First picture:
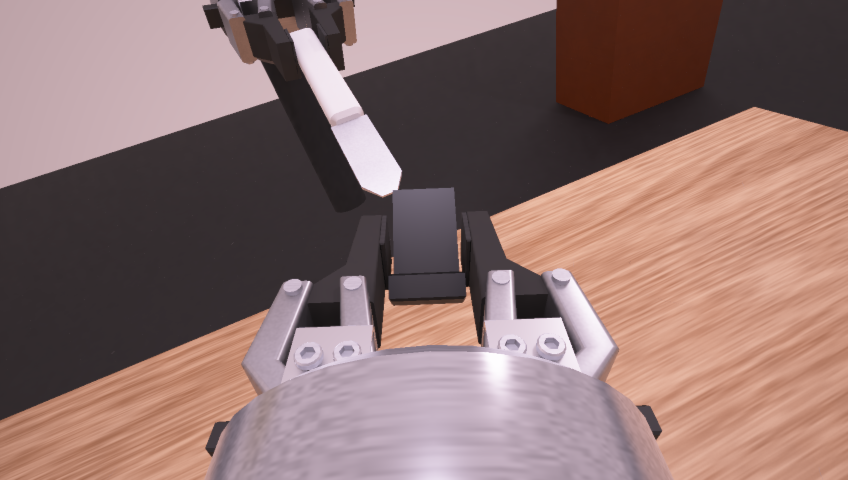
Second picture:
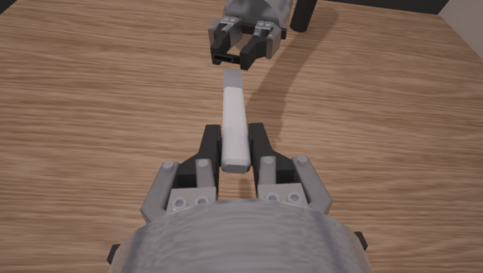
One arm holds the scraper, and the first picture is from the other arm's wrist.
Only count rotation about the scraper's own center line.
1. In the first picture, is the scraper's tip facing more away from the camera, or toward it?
toward

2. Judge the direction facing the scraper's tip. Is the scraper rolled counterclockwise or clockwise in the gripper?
counterclockwise
